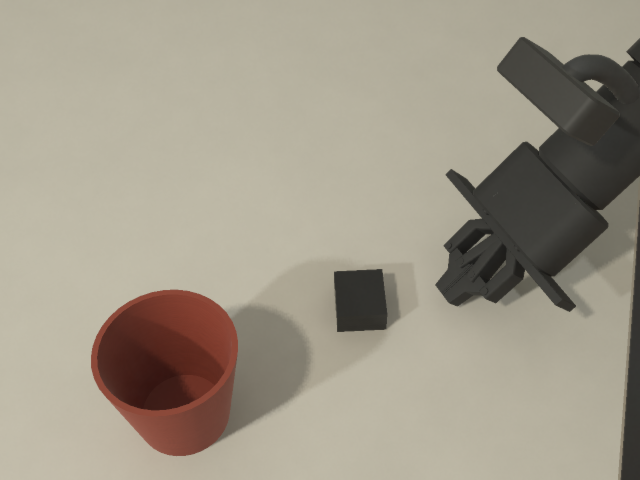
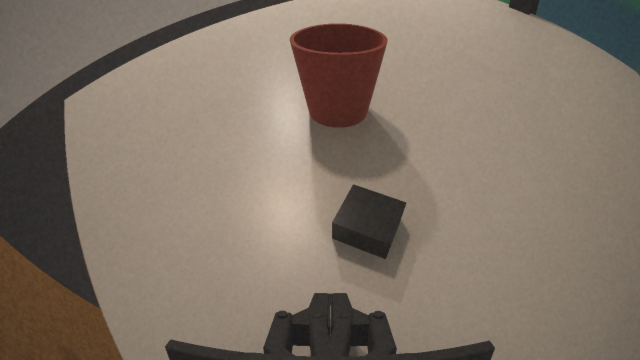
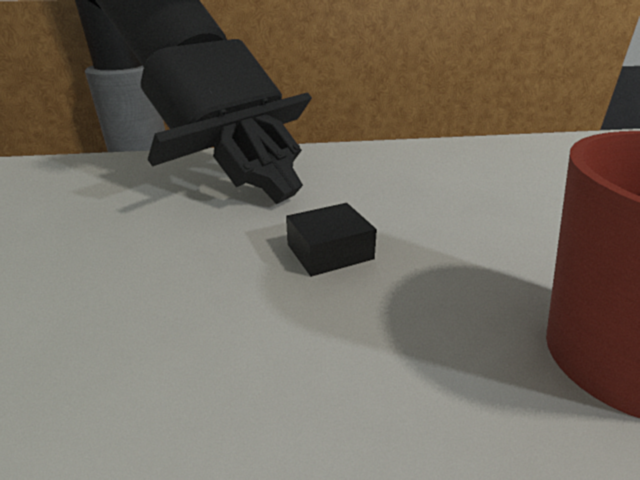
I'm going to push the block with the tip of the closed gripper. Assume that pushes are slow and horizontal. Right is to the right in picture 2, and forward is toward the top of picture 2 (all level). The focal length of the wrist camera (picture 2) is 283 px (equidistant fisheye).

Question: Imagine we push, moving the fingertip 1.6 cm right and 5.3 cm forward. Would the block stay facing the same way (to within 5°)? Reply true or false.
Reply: false
